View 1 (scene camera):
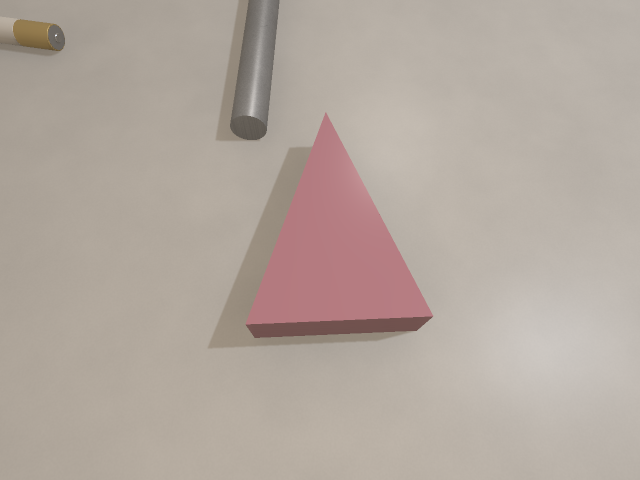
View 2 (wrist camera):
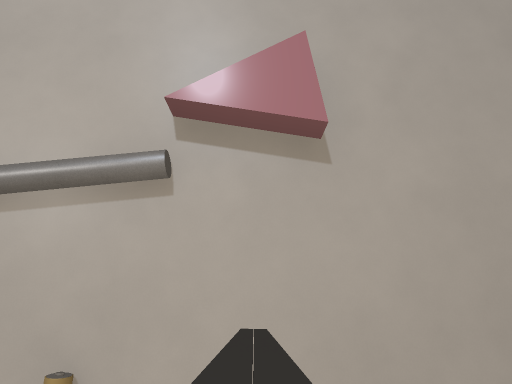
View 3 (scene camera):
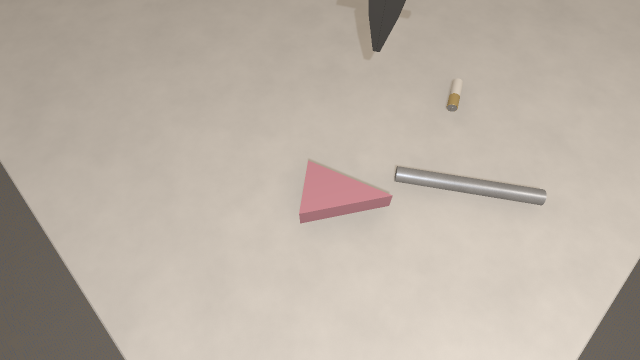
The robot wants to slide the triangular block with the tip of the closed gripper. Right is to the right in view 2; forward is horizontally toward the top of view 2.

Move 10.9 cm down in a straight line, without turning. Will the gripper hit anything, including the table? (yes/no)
yes
